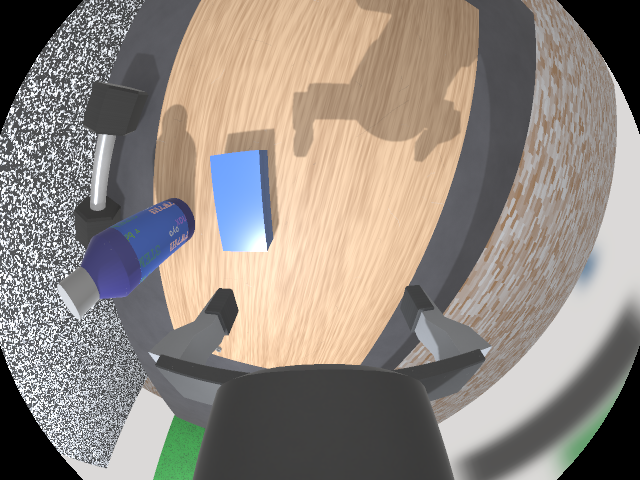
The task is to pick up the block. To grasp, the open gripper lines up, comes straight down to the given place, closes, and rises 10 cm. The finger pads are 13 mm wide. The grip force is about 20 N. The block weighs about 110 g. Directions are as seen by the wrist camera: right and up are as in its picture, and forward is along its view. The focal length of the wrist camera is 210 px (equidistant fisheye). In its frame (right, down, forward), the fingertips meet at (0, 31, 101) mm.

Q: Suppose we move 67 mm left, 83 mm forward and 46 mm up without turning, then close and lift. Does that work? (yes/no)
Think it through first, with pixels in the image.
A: Open fingertips: (206, 224) and (293, 221)
Their height above the table: 21 mm
Way in: clear.
The fingers overlap it by 9 mm from their tips.
Width at the pads: 44 mm
Once gripped, the pads press on it head-on.
Weight: about 110 g
Center of mass: (243, 200), 20 mm horizontally from the middle of where it's gripped
The pads can hold that.
Answer: yes

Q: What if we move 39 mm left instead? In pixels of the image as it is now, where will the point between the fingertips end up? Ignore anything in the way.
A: (243, 299)

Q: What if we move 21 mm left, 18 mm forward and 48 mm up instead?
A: (282, 210)
